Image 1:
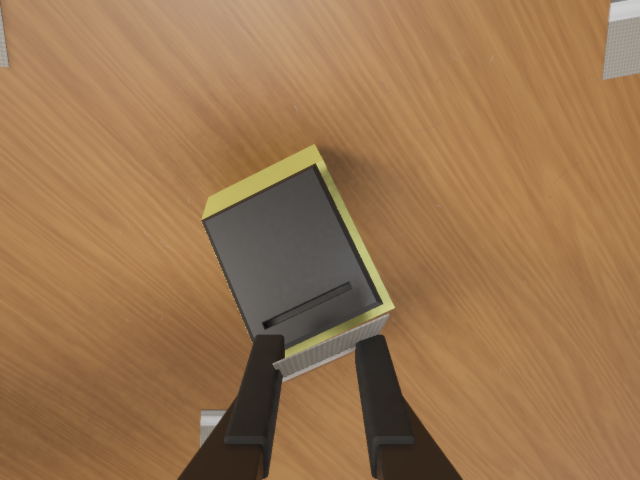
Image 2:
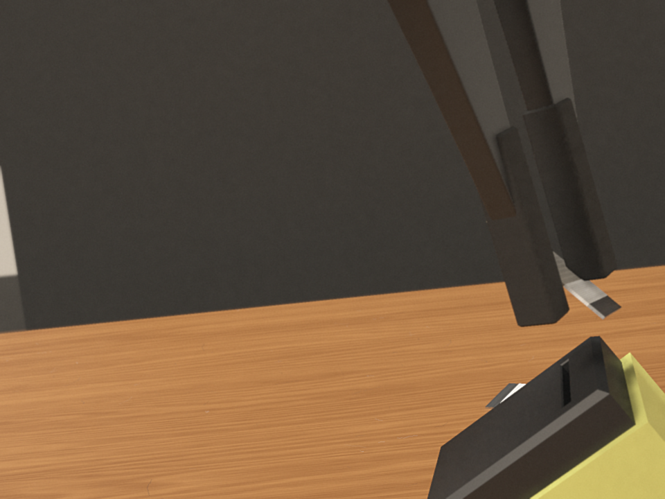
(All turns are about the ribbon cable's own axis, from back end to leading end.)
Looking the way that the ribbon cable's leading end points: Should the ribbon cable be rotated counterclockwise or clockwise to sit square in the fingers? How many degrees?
23° clockwise

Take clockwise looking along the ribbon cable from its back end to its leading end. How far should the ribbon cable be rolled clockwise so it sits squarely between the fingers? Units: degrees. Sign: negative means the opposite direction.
23
